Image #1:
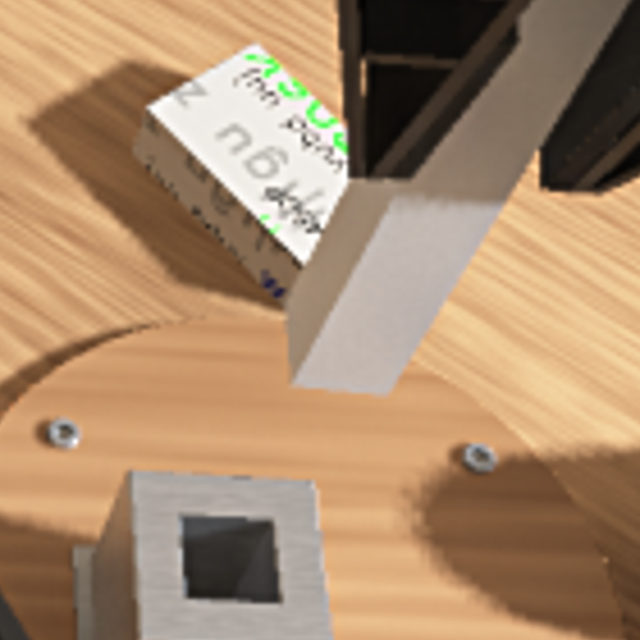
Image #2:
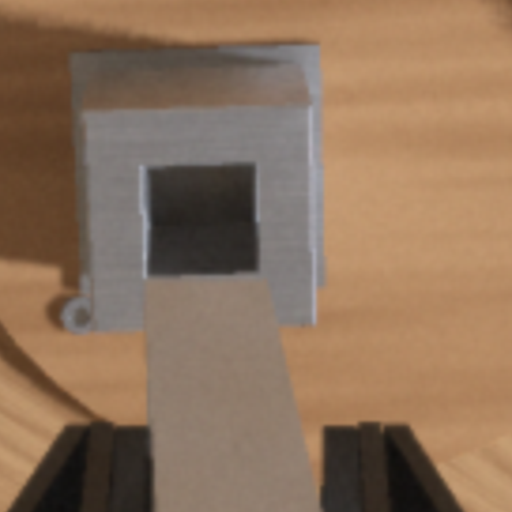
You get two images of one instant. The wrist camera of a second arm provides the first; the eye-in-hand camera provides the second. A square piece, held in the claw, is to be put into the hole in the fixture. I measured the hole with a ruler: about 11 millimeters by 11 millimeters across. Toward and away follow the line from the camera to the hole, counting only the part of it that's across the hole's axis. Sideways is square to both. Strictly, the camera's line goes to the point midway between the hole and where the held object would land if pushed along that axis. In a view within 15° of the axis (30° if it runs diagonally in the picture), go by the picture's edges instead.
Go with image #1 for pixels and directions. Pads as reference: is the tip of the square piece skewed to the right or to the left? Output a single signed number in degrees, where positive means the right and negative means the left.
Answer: -3
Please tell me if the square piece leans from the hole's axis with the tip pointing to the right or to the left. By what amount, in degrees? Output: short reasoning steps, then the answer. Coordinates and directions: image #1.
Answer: Tip at (334, 351)
50 mm back along its center line: (513, 32)
If it were straight, that would be at (497, 30)
The difference has a component of 15.8 px to the right
At about 12.15 px/mm, that's 15.8 / 12.15 = 1.3 mm
Its back end leans asin(1.3 / 50) = 1° that way, so its tip points to the left
Answer: Left, 1°
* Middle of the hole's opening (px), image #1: (230, 557)
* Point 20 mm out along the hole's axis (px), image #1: (274, 470)
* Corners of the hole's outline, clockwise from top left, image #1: (179, 512), (273, 518), (281, 603), (186, 597)
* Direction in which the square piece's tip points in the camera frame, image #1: [-0.12, 0.52, 0.84]
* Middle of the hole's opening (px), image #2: (200, 221)
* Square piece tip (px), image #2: (206, 337)
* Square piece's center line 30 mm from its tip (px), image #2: (221, 456)
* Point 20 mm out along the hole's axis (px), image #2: (202, 271)
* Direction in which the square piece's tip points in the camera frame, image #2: [-0.05, -0.29, 0.95]
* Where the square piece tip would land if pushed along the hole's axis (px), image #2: (202, 217)
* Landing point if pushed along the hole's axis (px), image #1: (231, 554)
